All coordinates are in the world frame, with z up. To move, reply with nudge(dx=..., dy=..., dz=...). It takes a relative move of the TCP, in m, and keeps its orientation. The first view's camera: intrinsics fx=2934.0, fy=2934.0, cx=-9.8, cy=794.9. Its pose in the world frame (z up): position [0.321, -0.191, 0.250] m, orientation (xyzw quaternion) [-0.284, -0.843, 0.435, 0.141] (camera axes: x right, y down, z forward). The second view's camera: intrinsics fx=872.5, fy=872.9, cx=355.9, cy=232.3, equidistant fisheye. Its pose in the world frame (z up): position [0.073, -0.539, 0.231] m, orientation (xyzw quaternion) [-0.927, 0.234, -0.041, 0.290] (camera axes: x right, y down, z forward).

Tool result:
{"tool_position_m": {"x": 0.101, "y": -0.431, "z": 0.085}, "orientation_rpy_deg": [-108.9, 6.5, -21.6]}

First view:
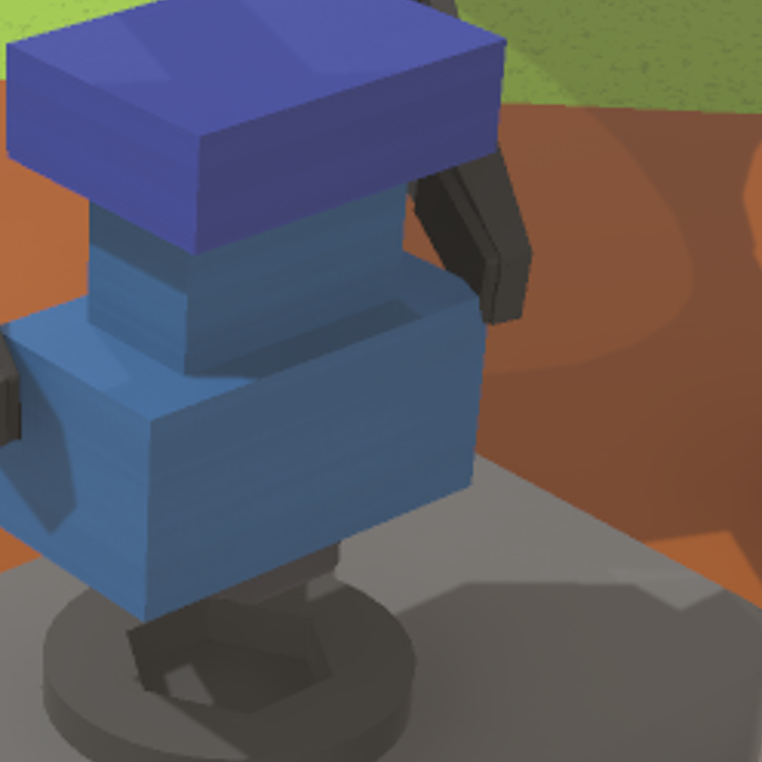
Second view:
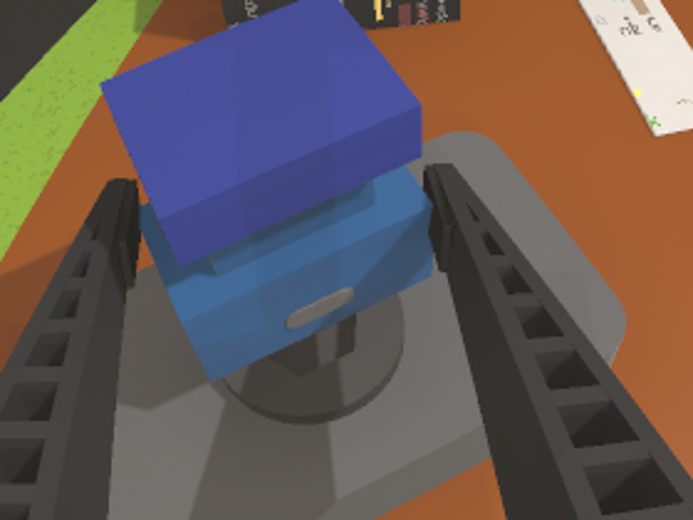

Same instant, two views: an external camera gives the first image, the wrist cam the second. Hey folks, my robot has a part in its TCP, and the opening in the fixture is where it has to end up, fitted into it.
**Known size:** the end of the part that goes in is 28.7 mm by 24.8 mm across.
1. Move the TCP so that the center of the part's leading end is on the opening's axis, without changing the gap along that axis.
nudge(dx=0.000, dy=0.000, dz=0.000)
